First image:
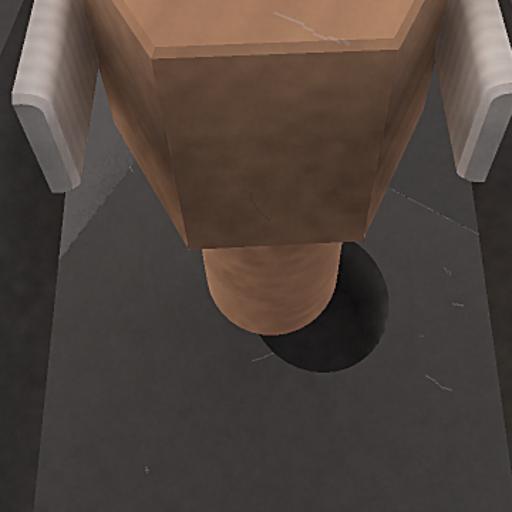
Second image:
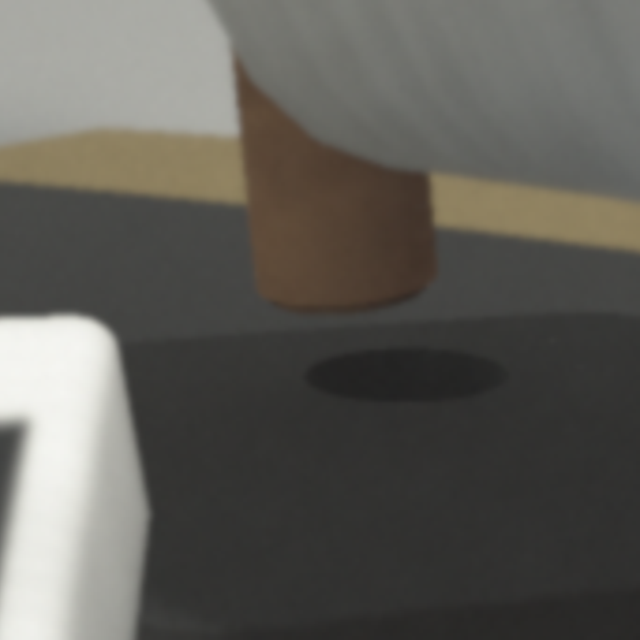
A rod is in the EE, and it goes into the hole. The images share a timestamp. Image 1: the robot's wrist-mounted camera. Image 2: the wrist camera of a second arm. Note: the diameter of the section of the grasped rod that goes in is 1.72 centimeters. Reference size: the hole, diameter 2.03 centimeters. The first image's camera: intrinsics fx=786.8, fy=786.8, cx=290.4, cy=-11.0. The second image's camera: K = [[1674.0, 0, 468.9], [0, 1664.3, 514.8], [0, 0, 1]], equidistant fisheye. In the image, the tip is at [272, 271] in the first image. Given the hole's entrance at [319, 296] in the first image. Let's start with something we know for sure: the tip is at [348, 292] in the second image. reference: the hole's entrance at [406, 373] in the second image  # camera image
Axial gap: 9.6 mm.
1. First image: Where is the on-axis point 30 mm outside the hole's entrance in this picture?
[355, 201]
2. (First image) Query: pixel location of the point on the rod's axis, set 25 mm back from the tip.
[271, 180]
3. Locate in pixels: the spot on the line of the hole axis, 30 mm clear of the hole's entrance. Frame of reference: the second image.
[405, 73]
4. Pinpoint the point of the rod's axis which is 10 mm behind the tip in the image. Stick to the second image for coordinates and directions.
[339, 190]
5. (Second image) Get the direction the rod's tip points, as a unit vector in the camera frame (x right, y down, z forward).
[0.07, 0.91, 0.41]
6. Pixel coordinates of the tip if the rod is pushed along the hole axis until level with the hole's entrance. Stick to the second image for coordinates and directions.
[350, 389]
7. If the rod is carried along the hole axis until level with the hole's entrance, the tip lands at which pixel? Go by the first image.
[265, 297]
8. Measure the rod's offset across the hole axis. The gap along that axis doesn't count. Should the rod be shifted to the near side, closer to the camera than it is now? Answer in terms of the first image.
No
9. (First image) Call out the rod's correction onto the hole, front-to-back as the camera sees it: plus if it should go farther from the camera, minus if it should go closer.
+2.7 mm
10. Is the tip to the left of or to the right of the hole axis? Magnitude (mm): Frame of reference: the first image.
7.2 mm left
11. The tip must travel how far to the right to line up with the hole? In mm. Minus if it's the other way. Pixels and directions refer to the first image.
7.2
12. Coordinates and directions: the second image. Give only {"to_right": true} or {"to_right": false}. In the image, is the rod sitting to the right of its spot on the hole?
{"to_right": false}
